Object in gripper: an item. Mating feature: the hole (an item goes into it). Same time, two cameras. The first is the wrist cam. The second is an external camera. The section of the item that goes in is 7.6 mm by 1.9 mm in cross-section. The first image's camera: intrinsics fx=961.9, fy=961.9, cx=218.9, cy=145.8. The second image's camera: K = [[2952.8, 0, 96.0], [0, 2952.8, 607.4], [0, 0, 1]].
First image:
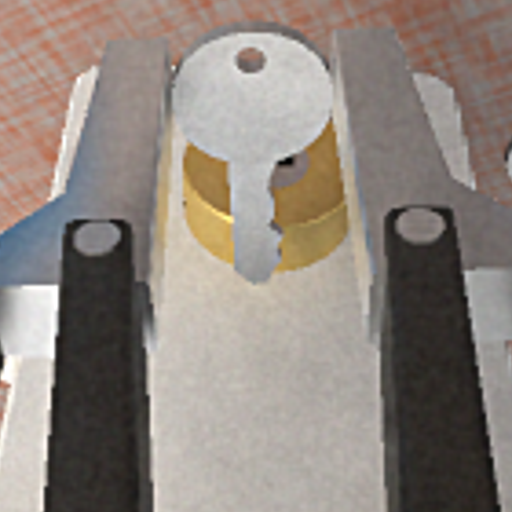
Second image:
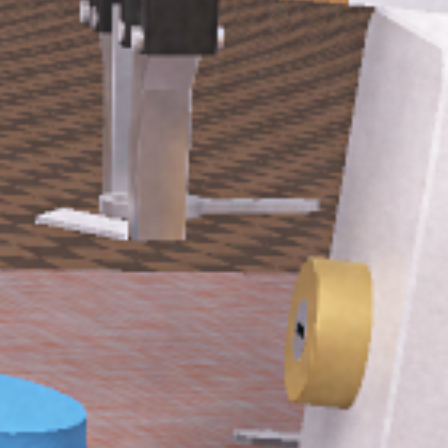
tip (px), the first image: (259, 279)
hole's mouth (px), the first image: (271, 160)
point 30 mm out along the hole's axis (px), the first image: (280, 27)
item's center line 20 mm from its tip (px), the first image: (255, 183)
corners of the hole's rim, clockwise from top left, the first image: (248, 154), (293, 156), (294, 166), (248, 164)
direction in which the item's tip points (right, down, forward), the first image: [0.05, 0.78, 0.62]
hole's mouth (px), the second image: (300, 330)
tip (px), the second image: (317, 205)
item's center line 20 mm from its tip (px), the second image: (224, 205)
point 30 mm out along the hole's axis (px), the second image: (163, 314)
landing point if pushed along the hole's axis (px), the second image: (322, 205)
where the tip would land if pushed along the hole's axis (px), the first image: (259, 284)
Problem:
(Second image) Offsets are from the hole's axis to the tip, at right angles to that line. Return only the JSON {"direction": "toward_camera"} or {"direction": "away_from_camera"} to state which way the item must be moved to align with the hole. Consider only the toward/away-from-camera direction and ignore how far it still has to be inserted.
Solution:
{"direction": "away_from_camera"}
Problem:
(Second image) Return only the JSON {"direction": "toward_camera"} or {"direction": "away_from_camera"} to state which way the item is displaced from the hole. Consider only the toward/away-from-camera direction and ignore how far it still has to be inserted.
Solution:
{"direction": "toward_camera"}
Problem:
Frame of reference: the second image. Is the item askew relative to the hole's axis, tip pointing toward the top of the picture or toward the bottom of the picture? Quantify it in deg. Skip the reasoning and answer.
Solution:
7 degrees up
